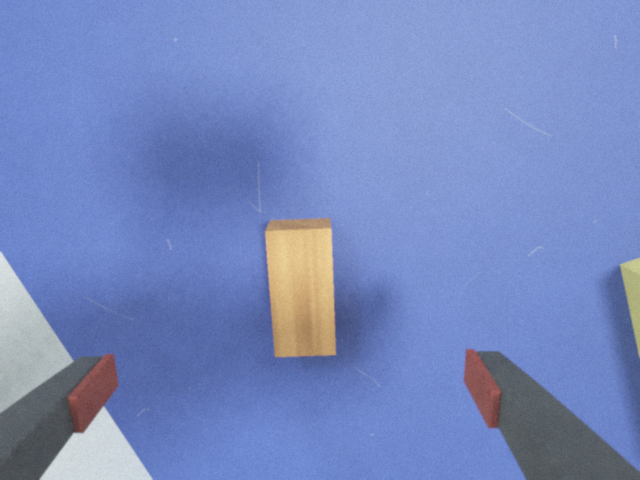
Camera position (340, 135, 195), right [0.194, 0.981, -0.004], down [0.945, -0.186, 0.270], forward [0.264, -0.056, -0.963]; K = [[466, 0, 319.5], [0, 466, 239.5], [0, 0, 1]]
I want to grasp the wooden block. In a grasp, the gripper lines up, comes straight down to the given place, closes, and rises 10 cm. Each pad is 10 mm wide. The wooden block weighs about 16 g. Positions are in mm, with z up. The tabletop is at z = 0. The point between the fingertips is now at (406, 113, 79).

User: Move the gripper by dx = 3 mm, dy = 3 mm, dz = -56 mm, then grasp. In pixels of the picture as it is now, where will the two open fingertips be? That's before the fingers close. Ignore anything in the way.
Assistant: (186, 298) and (430, 294)

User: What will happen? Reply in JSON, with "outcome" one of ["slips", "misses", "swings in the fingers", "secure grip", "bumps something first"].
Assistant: {"outcome": "misses"}

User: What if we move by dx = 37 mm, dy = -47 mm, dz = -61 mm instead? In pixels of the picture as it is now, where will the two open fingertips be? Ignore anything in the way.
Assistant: (99, 385) and (323, 382)

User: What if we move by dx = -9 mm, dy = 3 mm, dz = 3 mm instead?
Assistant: (113, 345) and (476, 340)

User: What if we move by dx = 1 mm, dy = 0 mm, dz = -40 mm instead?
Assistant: (163, 311) and (431, 307)
